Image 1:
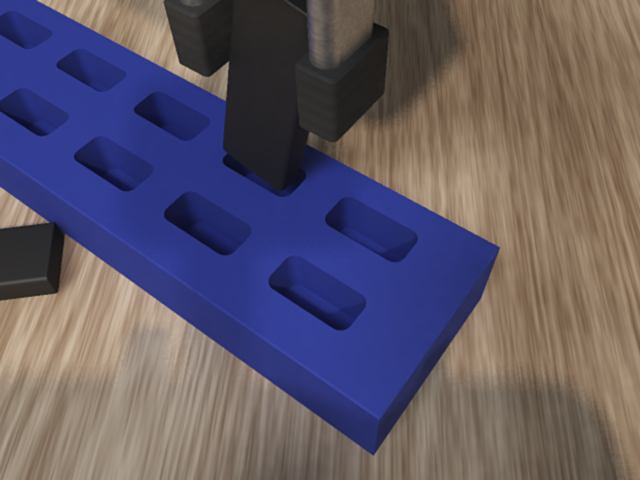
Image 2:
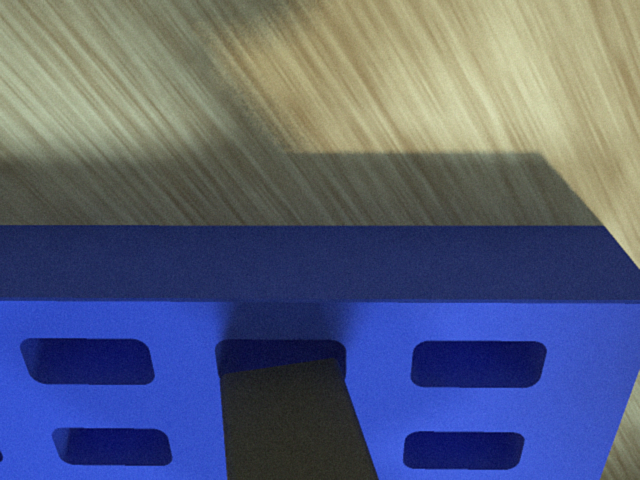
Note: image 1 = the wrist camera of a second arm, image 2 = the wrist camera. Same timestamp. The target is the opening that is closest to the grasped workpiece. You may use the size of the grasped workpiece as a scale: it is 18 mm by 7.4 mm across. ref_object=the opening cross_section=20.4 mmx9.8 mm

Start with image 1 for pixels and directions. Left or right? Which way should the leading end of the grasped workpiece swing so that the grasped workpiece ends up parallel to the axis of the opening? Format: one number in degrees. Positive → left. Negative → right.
-10

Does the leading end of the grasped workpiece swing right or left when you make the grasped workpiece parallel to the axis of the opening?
Right

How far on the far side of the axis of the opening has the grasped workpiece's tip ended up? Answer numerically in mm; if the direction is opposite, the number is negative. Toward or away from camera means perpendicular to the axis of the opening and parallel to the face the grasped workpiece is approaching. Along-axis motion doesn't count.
-0.8

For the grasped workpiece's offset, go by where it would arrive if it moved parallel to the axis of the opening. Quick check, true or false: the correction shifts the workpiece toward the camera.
False

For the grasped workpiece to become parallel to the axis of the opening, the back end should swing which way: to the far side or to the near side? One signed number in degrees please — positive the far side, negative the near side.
8

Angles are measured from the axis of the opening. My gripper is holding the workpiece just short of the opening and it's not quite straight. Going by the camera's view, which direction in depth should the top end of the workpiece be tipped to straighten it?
Away from the camera

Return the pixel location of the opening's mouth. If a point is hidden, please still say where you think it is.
(264, 167)

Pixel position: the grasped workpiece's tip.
(260, 161)

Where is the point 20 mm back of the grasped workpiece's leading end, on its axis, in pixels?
(269, 104)

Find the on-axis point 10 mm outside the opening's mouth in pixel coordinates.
(259, 137)

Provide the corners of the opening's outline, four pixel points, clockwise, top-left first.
(218, 161), (244, 137), (310, 174), (284, 200)

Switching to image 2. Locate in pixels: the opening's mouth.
(281, 363)

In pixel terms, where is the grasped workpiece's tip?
(280, 383)

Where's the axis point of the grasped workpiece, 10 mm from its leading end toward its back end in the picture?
(291, 433)

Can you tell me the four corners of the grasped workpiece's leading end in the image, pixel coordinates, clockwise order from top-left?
(218, 373), (338, 355), (338, 392), (223, 410)

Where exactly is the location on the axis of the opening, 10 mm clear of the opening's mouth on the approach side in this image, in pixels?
(275, 412)

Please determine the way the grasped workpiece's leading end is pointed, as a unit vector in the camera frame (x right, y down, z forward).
[-0.20, -0.48, 0.85]

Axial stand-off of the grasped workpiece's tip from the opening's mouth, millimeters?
3.3 mm

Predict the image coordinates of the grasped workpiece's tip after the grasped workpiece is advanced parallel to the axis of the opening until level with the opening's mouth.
(282, 368)

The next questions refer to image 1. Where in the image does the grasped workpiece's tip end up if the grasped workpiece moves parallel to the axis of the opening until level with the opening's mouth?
(261, 170)

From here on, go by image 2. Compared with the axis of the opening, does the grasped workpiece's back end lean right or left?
Right

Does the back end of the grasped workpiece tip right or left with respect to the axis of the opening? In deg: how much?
13° right
